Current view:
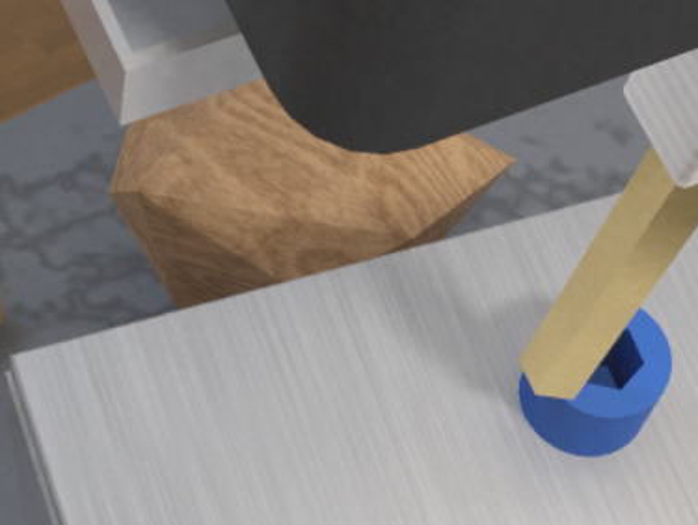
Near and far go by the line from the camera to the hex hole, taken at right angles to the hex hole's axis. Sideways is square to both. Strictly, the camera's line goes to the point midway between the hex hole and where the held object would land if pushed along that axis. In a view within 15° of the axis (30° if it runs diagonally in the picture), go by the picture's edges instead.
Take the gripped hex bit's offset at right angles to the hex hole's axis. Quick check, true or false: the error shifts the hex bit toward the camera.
True
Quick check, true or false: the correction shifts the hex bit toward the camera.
False
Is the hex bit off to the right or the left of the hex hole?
It's off to the left.
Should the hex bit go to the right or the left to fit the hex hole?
It should go to the right.
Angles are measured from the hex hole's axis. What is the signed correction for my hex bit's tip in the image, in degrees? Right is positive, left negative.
3°
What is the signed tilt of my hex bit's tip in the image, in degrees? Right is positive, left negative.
-3°
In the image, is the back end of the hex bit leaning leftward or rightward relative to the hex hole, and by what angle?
Rightward, 3°
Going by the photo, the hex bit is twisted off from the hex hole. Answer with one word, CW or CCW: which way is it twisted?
CCW
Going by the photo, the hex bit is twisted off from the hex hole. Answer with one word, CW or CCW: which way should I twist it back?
CW
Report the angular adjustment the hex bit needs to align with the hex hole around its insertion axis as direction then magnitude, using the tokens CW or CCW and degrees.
CW 6
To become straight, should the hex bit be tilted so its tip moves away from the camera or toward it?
It should be tilted so its tip moves toward the camera.
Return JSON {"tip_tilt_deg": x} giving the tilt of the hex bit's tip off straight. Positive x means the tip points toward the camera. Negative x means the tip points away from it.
{"tip_tilt_deg": -2}
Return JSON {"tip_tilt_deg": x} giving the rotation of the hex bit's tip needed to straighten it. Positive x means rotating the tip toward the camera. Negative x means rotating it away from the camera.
{"tip_tilt_deg": 2}
